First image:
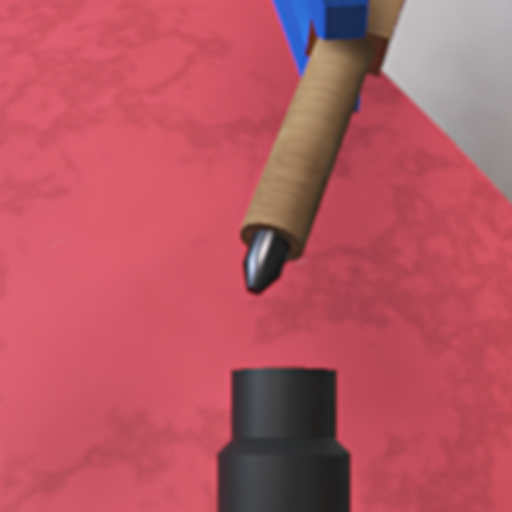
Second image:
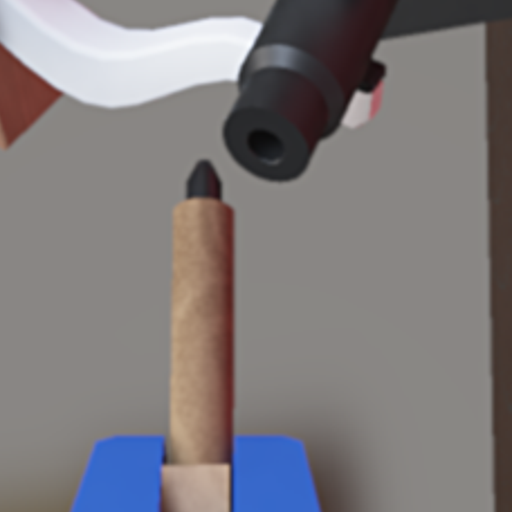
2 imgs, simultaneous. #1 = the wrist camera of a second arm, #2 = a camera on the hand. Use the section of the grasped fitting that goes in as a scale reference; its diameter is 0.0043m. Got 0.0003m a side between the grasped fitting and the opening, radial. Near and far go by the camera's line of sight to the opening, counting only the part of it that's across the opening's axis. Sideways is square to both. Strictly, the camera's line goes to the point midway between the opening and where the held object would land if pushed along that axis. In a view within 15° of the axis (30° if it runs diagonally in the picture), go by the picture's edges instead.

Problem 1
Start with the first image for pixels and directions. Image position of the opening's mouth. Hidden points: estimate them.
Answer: [283, 370]

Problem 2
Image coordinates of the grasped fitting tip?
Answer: [253, 291]

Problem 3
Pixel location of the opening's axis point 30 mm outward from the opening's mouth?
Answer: [283, 101]

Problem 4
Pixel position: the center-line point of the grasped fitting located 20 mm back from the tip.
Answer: [308, 143]

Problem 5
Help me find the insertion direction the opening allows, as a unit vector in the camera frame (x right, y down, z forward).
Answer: [0.00, 1.00, 0.04]

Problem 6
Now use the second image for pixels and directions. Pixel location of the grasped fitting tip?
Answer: [204, 163]

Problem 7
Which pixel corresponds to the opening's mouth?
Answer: [265, 146]

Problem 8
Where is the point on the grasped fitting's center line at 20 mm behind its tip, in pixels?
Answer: [203, 330]

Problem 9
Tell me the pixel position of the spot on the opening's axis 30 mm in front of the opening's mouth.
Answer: [167, 340]

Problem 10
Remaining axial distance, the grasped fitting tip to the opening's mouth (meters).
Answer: 0.0078 m

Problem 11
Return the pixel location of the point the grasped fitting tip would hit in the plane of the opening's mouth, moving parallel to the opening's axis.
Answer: [229, 116]

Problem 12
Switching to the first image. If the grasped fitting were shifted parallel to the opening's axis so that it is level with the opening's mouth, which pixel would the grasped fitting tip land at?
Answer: [253, 367]

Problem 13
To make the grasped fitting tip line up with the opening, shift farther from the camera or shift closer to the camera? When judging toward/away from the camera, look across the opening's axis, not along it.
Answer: Farther

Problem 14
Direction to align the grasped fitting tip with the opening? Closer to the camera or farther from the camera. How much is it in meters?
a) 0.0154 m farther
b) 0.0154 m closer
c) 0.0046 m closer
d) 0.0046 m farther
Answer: d

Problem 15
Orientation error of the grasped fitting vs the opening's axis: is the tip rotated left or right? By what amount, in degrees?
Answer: 17.2° left

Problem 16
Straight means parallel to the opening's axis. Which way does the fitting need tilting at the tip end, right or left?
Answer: Right

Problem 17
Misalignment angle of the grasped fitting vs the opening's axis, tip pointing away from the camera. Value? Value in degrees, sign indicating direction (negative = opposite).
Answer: -20.5
